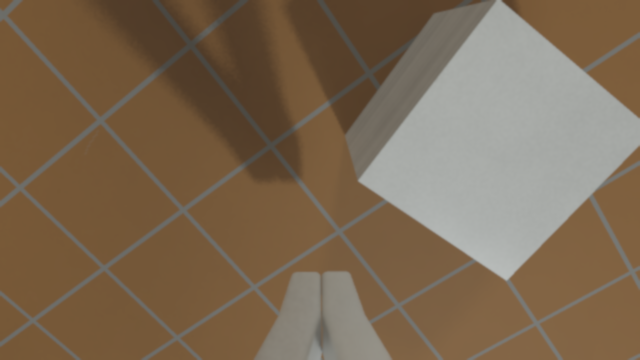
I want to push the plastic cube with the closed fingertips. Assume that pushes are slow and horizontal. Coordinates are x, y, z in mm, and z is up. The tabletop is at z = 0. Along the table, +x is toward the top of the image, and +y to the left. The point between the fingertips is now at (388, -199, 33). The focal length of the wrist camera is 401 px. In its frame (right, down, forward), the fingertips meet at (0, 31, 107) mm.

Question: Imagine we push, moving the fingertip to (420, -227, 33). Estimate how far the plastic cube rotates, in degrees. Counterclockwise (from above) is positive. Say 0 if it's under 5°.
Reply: 0

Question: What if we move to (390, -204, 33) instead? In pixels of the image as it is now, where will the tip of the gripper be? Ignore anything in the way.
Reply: (340, 290)

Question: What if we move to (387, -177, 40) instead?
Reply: (232, 313)
